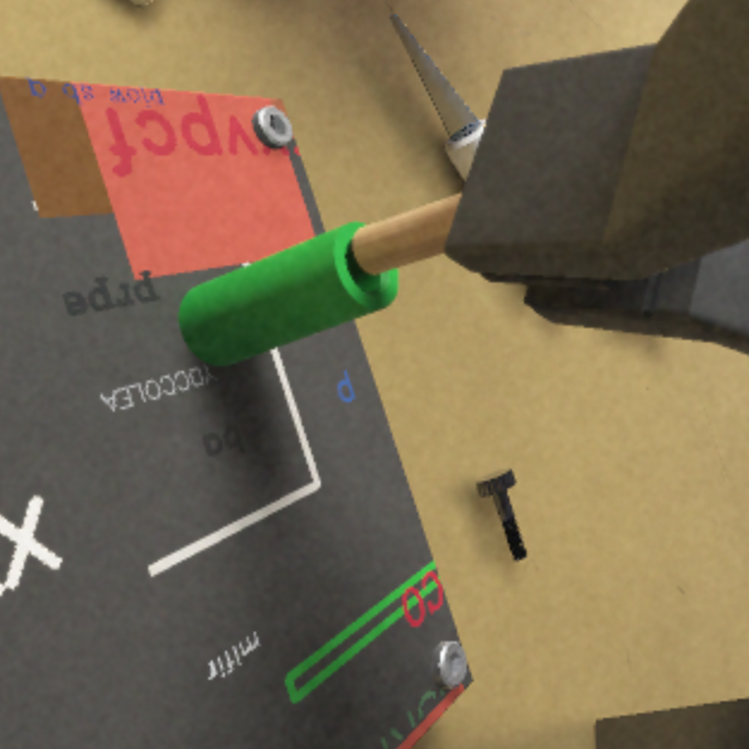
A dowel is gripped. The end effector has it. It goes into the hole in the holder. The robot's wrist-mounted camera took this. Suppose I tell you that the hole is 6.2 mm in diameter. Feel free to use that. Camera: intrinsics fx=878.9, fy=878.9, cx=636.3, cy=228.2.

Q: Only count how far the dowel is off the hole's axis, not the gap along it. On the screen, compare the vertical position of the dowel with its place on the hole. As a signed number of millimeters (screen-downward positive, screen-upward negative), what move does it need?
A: +1.5 mm
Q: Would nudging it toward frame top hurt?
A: Yes
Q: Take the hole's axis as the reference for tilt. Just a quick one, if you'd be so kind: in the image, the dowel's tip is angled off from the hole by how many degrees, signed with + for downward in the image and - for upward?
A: -2.7°
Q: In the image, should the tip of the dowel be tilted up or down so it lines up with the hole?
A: down
